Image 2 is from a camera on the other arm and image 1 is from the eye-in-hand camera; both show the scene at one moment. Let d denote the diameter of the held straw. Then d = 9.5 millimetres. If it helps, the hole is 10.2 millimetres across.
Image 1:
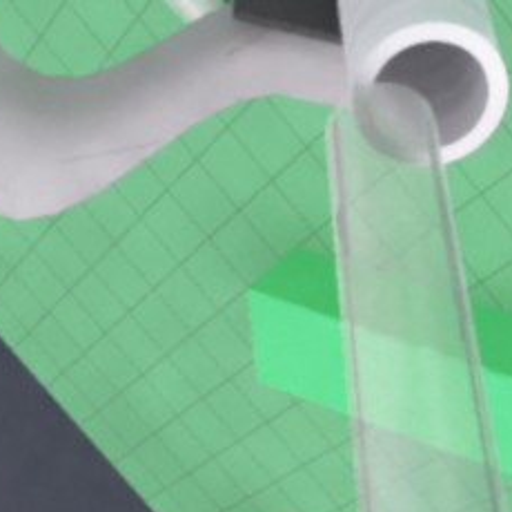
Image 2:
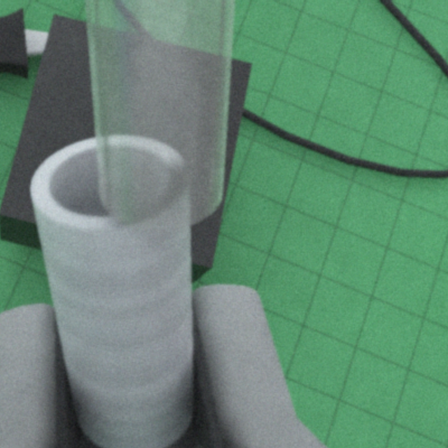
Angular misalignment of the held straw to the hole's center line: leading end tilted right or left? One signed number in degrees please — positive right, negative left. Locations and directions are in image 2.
-2
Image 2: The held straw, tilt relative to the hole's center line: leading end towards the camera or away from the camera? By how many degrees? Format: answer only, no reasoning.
0°
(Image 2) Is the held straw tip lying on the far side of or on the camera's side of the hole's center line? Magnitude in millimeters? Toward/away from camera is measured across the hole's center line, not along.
Camera's side, 3.0 mm
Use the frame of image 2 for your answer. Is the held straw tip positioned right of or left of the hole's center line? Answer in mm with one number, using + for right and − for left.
4.1
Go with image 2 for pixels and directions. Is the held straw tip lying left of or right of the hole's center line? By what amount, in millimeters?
Right, 4.1 mm
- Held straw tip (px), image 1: (380, 132)
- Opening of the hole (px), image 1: (429, 97)
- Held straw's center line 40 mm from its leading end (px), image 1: (426, 468)
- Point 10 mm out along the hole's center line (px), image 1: (443, 161)
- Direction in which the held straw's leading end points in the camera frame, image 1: [-0.04, -0.74, 0.67]
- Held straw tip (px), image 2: (160, 192)
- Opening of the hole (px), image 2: (108, 178)
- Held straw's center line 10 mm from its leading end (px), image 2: (159, 76)
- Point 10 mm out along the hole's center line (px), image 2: (96, 68)
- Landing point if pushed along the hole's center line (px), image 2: (160, 195)
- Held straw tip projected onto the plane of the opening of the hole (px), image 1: (380, 130)
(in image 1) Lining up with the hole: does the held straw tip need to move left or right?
Right
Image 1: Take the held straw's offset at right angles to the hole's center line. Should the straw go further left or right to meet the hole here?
right
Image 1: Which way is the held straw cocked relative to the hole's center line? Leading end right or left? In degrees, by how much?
Right, 1°
